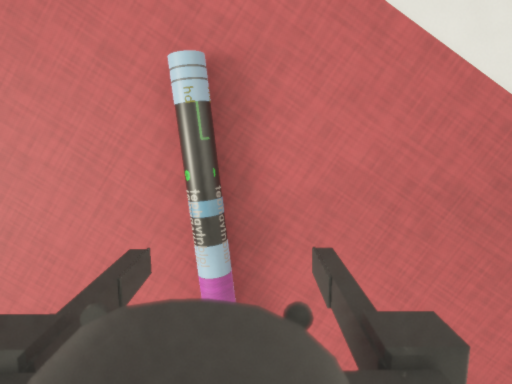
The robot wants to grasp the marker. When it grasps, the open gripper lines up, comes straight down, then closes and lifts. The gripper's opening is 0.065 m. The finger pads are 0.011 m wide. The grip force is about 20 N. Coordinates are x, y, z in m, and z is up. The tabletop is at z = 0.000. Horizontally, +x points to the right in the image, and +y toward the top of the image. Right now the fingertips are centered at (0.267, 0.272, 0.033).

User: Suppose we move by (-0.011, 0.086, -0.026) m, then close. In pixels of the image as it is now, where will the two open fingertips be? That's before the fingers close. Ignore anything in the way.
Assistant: (135, 53) and (283, 51)

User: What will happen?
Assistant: It's held firmly, and lifts cleanly.
